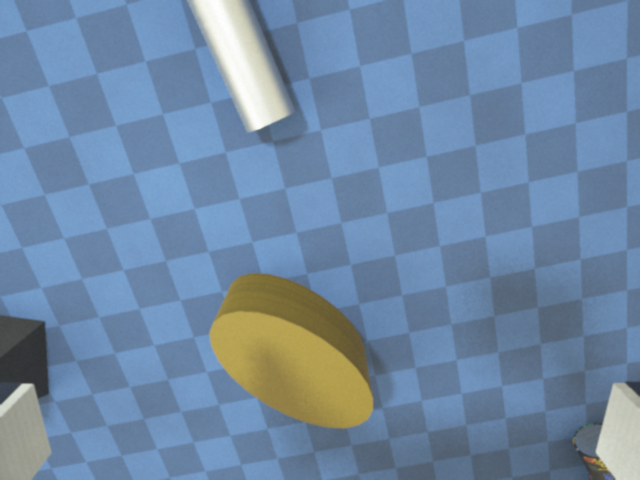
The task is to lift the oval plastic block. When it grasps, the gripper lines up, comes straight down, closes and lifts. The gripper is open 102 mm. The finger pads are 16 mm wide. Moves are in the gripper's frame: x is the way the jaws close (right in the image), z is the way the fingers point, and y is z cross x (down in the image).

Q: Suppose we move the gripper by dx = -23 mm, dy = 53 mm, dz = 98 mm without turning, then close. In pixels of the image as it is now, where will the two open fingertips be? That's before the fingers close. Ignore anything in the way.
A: (153, 357) and (387, 357)

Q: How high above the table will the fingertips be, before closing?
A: 24 mm

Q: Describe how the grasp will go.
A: It's held firmly, and lifts cleanly.

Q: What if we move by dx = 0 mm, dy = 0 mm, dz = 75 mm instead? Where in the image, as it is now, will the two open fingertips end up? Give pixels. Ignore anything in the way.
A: (175, 263) and (469, 262)

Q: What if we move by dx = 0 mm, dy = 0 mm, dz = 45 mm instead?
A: (140, 304) and (505, 303)

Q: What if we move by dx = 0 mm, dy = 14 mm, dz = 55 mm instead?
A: (159, 327) and (485, 326)

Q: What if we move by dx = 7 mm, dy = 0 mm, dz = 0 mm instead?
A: (80, 418) and (639, 417)
